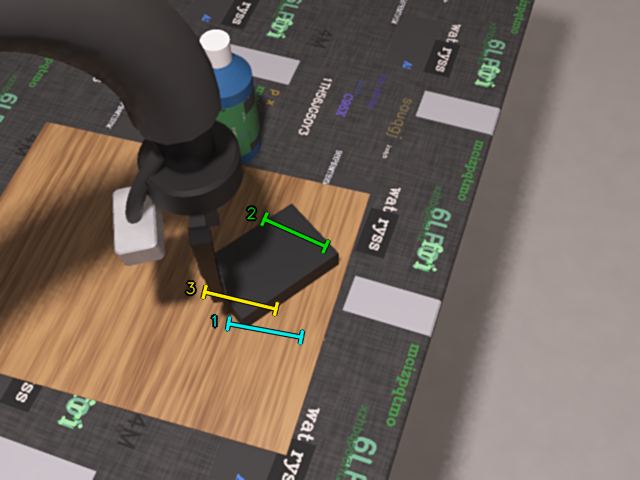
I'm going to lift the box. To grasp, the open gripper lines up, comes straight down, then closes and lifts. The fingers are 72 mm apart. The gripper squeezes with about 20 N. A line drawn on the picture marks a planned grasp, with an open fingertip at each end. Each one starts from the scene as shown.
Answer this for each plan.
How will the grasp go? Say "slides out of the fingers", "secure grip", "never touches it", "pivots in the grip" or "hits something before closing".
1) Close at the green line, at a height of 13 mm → hits something before closing
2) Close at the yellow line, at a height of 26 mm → never touches it
